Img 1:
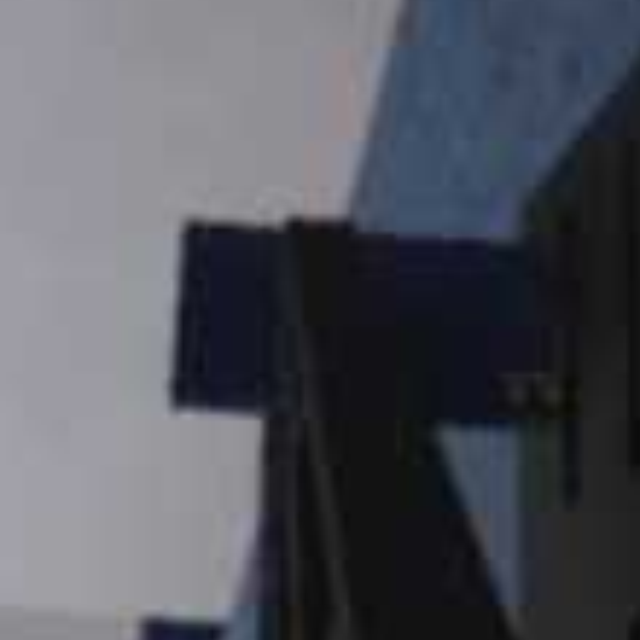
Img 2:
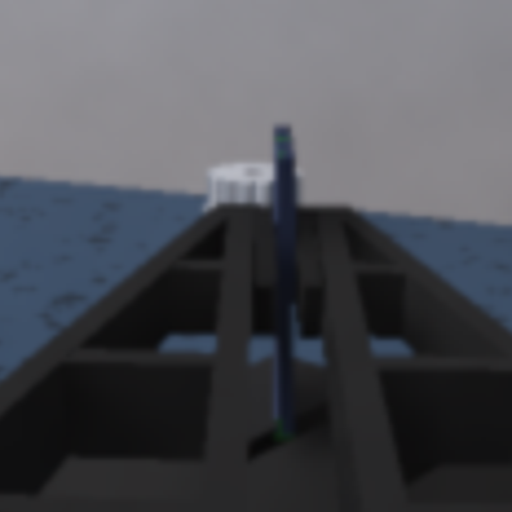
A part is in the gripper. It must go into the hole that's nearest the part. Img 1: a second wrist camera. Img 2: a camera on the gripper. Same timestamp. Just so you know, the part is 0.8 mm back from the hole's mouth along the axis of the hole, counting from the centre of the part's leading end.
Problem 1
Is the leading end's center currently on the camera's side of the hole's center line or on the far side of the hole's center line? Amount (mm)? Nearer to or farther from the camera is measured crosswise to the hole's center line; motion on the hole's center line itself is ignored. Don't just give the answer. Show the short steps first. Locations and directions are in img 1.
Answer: Img 1: leading end at [547, 333], hole at [570, 355]
Img 2: leading end at [283, 404], hole at [296, 426]
Let g be the gap along the axis, d the offset away from img 1's camera, and s the offset downward in img 1
s ≈ -1.8 mm
In img 1 it looks 2.1 mm out along the axis: 0.96 g + 0.28 d = 2.1
In img 2 it looks -1.7 mm across the axis (right is positive): -0.65 d - 0.76 s = -1.7
Solving: g = 0.8 mm, d = 4.7 mm
So: far side, 4.7 mm

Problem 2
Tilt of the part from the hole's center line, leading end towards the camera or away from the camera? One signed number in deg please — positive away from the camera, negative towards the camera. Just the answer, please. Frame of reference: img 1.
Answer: -3

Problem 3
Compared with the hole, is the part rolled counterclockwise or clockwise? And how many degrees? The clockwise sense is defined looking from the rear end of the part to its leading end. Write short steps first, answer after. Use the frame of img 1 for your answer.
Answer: Across its leading end, its midline runs from [545, 342] to [550, 323]
Matched to the hole, that would run from [545, 336] to [550, 330]
So it's rolled about 38° counterclockwise
So: counterclockwise, 38°
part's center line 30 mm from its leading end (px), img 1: [199, 309]
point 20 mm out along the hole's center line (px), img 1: [334, 345]
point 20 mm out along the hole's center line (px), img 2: [301, 263]
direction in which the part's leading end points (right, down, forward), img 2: [-0.01, 0.97, 0.25]
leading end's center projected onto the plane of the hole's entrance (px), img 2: [282, 410]
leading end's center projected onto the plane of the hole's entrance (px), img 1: [556, 333]
